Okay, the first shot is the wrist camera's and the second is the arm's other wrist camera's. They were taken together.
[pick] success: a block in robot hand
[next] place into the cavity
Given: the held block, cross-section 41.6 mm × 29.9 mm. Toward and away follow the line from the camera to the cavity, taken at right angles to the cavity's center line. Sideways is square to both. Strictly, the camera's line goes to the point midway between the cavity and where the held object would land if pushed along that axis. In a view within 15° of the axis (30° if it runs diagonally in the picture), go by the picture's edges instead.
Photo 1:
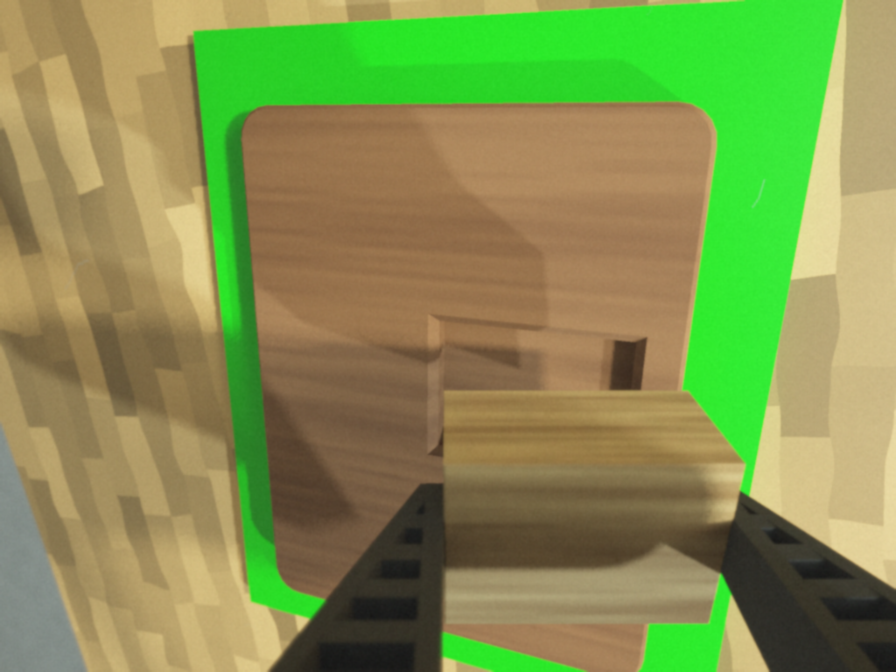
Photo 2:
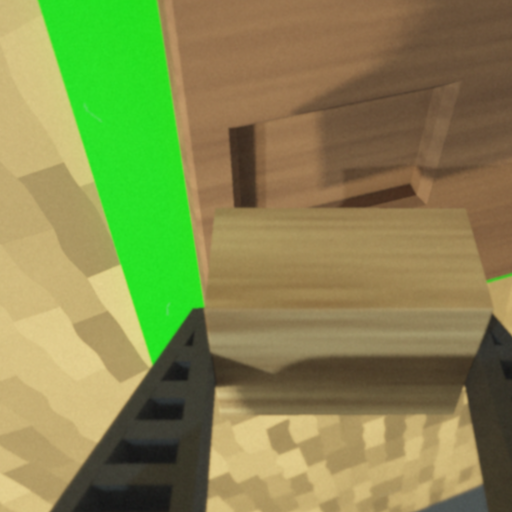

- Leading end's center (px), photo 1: (559, 463)
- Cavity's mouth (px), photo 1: (527, 401)
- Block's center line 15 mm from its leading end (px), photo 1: (575, 518)
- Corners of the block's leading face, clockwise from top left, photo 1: (444, 389), (687, 389), (663, 528), (444, 528)
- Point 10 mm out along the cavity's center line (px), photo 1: (517, 419)
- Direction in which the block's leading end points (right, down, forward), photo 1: [0.00, -0.39, 0.92]
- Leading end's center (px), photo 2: (335, 268)
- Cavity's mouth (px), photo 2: (341, 172)
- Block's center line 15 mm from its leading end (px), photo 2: (340, 333)
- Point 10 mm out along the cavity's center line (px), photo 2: (360, 205)
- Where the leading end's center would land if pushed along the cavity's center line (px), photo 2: (293, 180)
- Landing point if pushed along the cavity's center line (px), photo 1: (575, 411)
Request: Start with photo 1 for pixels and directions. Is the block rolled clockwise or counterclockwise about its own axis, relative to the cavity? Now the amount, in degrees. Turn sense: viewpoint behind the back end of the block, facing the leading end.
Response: 0°
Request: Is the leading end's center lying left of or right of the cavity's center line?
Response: Right
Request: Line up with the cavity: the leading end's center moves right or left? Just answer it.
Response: Left
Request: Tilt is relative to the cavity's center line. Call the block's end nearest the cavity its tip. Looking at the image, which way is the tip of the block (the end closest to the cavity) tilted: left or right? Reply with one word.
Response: left
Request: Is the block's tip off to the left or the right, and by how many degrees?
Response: The left, 20°
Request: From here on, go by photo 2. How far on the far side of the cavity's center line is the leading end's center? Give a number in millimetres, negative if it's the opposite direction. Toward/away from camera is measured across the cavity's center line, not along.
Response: -4.8
